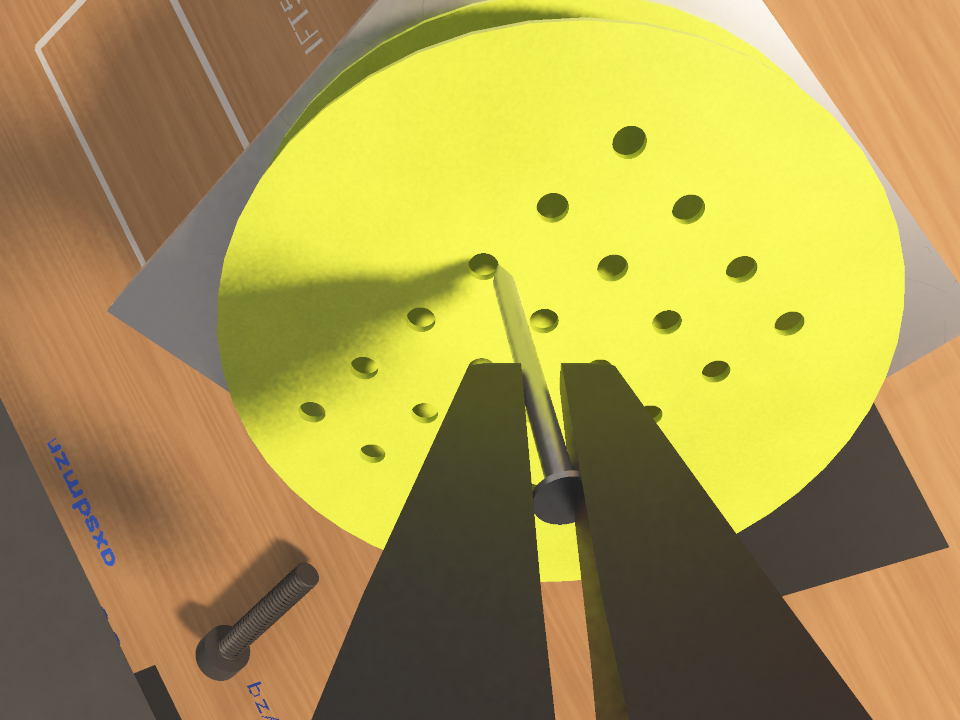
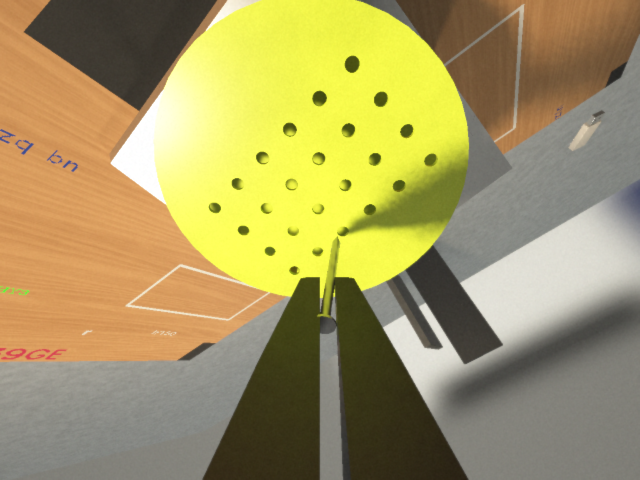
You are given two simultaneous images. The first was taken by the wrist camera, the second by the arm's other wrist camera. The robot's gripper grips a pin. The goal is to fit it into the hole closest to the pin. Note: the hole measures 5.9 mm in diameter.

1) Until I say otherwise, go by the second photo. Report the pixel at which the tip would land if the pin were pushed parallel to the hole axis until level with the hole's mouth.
[337, 234]
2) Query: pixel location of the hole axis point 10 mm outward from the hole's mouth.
[344, 242]
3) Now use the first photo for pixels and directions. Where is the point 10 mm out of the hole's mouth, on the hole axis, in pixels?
[483, 294]
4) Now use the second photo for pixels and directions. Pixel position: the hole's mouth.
[342, 231]
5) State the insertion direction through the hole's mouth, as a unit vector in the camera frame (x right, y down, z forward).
[0.00, -0.53, 0.85]
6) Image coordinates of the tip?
[337, 236]
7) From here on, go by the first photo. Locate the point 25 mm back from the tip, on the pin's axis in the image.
[521, 343]
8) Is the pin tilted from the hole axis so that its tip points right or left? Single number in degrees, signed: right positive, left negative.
-7
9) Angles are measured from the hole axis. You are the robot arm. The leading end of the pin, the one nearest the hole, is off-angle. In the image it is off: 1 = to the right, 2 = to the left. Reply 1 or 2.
2
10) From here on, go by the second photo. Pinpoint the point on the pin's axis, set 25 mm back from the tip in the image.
[332, 266]
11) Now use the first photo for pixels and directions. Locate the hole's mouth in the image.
[483, 266]
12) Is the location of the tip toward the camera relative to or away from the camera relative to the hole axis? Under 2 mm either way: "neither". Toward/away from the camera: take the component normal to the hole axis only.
neither
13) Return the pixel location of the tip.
[498, 265]
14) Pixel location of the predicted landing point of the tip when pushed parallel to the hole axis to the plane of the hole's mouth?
[498, 259]
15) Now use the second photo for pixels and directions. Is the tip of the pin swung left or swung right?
It's swung right.
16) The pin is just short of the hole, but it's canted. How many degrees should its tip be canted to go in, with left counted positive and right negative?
+7°
